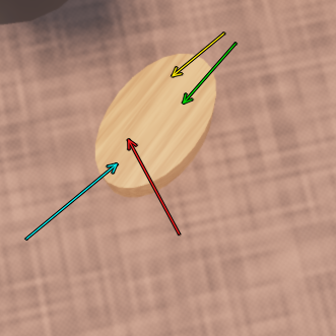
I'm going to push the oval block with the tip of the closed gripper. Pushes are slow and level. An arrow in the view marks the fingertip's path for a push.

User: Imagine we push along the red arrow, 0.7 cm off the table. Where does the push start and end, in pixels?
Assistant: From (179, 234) to (128, 140)

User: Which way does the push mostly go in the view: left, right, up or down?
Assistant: up

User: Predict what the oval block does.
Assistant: It slides, and turns clockwise by about 45° (seen from above).
